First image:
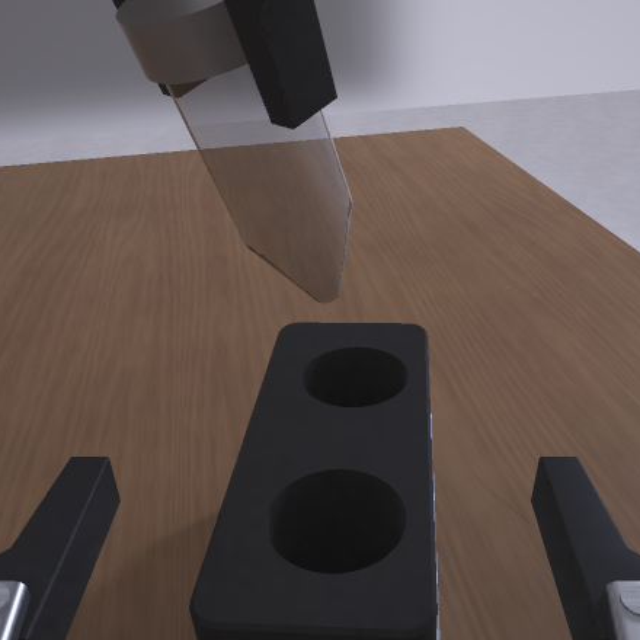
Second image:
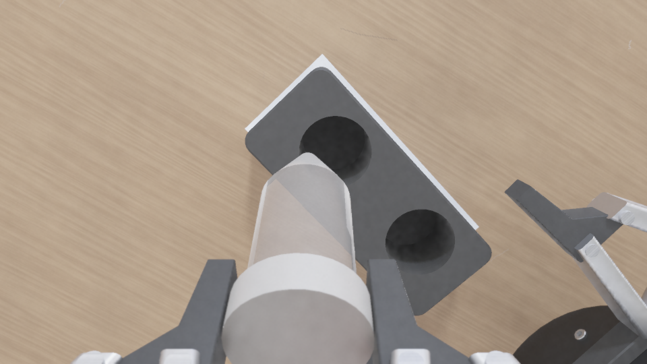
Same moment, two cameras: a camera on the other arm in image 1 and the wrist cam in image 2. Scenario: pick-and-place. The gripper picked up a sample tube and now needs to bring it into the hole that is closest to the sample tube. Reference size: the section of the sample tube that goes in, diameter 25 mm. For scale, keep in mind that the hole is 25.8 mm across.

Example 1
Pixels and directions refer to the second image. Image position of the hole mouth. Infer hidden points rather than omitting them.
[335, 152]

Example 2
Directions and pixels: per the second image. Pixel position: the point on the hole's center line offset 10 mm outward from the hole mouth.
[335, 157]

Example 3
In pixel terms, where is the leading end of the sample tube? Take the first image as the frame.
[327, 294]

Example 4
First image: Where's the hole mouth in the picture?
[354, 375]

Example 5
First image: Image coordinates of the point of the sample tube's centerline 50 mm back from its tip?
[246, 96]

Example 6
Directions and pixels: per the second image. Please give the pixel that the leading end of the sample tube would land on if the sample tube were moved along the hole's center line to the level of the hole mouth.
[309, 150]

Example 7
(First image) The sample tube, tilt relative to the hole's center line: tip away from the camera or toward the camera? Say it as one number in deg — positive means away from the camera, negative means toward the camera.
13

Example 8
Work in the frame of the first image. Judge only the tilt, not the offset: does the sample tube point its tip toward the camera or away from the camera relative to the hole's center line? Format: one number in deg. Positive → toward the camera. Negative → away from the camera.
-13

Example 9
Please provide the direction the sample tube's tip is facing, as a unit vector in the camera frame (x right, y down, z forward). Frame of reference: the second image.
[0.00, -0.55, 0.84]

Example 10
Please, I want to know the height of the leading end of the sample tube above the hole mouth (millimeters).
19 mm

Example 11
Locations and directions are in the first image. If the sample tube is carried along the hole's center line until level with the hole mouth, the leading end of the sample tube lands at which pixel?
[331, 360]

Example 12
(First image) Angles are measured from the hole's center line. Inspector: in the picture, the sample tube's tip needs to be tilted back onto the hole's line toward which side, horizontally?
Left

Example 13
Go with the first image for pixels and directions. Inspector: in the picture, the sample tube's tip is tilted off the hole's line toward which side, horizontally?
Right

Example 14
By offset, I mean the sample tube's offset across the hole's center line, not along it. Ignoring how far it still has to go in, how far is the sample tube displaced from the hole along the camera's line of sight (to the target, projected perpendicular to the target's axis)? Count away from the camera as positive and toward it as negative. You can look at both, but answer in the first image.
+7 mm

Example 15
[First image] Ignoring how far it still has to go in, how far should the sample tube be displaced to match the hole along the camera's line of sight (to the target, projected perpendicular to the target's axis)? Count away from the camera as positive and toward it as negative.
-7 mm

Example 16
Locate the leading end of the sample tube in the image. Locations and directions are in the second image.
[307, 161]

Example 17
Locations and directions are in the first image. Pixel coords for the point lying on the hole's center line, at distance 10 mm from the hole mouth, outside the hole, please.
[353, 339]

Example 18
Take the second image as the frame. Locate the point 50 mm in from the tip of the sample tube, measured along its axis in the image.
[302, 271]
